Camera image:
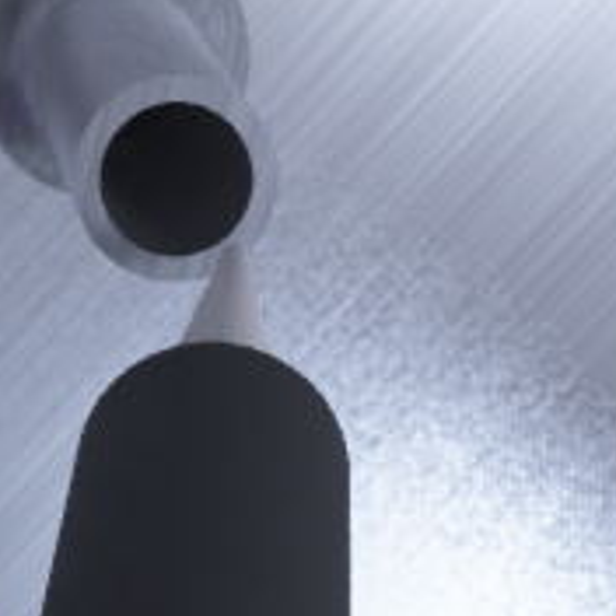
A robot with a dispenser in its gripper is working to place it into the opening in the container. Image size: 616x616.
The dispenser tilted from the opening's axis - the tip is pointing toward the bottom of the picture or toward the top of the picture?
up
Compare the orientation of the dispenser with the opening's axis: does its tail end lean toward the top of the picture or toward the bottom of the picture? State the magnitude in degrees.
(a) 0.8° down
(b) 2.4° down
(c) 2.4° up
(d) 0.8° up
b
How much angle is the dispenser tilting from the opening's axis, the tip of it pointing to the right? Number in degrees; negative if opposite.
9.4
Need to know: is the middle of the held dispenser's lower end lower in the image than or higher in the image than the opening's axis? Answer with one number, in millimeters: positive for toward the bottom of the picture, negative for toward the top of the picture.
4.1
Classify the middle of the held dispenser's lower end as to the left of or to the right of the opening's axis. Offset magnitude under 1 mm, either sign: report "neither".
right
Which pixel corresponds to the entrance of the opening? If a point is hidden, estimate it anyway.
[176, 180]
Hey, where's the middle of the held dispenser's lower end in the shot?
[235, 257]
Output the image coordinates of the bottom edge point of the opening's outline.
[178, 257]
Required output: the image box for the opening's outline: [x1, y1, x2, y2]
[99, 102, 252, 256]
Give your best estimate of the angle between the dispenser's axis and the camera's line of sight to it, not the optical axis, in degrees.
16.1
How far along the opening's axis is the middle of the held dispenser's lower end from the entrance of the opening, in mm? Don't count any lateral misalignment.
Unclear when looking along the axis: roughly 0 to 19 mm. A look from the side would settle it.
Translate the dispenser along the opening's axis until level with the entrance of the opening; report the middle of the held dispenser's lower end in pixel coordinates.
[219, 230]
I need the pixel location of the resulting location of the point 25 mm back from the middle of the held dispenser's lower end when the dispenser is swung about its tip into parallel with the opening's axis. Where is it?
[283, 341]
